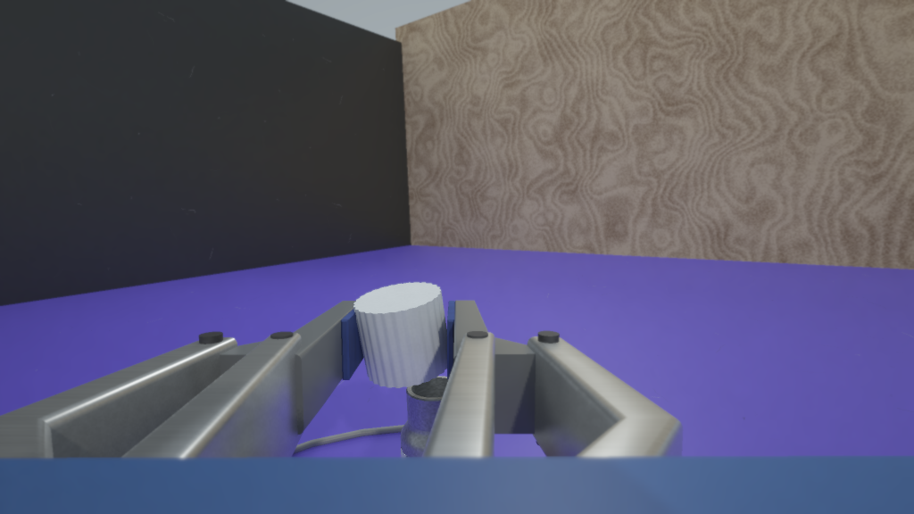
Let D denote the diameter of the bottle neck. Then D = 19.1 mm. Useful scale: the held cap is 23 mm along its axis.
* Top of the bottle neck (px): [435, 387]
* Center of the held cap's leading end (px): [409, 365]
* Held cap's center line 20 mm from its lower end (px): [399, 305]
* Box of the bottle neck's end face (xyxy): [406, 375, 464, 400]
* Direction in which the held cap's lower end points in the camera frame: [0.13, 0.96, 0.24]
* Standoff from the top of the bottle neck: 9 mm
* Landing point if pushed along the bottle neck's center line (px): [411, 393]
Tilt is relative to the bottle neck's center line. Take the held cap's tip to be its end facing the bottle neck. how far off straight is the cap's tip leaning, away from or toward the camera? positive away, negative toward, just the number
+6°
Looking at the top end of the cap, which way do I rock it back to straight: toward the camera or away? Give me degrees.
Away from the camera, 6°
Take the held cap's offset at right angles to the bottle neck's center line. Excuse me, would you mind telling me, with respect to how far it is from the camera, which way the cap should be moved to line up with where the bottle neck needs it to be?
Farther from the camera
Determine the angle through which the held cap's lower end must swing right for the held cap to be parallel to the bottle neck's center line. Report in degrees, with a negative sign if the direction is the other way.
-6
